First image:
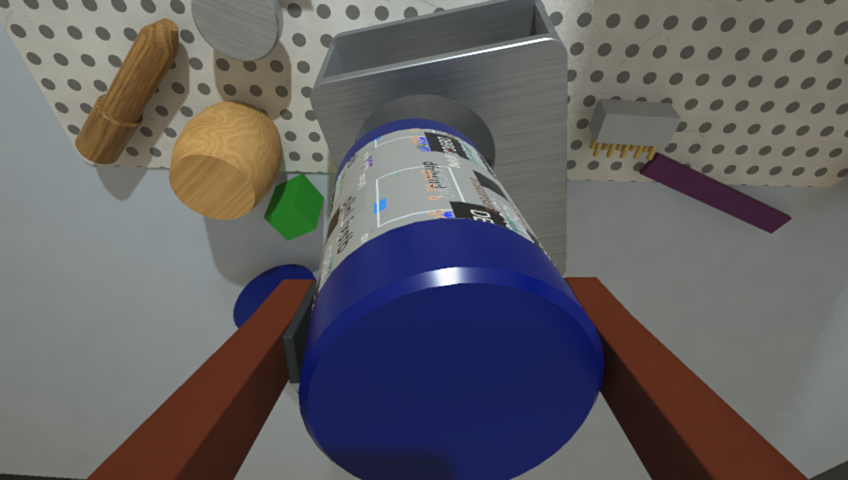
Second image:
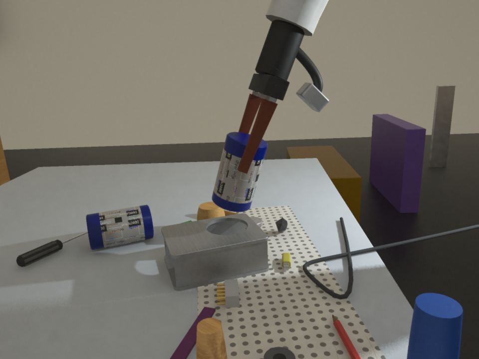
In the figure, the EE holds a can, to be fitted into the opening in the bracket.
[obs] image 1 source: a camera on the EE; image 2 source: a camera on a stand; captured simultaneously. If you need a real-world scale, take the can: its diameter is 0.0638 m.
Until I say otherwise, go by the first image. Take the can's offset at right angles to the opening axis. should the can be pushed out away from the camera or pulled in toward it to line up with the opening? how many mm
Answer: pushed out away from the camera, 8.6 mm
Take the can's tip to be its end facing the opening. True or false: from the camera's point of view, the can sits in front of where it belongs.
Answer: True
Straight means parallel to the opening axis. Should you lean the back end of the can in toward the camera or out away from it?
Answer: away
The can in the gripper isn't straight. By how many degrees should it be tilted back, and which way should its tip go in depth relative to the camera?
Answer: 16°, tip toward the camera
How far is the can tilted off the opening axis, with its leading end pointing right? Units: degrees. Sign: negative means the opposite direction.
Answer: -6
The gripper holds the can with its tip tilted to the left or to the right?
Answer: The tip is tilted to the left.
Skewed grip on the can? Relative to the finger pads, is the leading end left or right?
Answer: left
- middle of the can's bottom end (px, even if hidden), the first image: [413, 195]
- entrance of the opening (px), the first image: [424, 160]
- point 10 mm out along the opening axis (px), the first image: [424, 172]
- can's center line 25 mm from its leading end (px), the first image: [418, 222]
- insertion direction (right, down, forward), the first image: [0.01, -0.70, 0.72]
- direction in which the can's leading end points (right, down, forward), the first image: [-0.10, -0.48, 0.87]
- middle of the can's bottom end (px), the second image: [230, 202]
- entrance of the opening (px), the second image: [226, 226]
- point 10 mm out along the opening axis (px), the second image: [226, 220]
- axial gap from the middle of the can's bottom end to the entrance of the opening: 37.5 mm
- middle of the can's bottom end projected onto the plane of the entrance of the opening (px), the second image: [232, 224]
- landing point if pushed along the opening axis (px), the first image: [415, 144]
